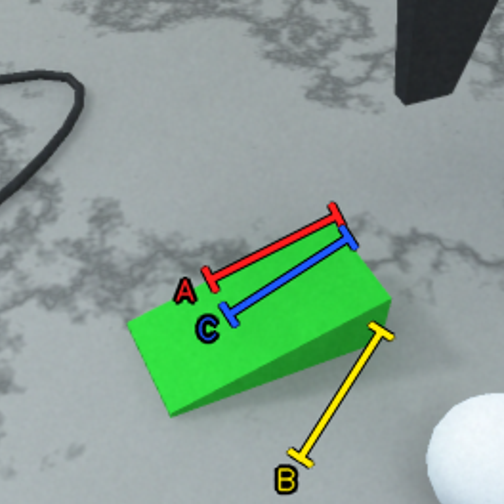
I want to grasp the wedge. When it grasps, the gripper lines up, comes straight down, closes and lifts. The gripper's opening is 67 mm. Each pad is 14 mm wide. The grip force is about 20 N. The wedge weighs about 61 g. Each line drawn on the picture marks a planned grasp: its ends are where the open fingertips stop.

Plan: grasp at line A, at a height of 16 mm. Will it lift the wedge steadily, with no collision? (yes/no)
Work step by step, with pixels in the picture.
Open fingertips: (210, 279) and (337, 215)
Way in: clear.
The fingers overlap it by 10 mm from their tips.
They meet a corner or a slope.
That's too steep for friction to hold.
Answer: no
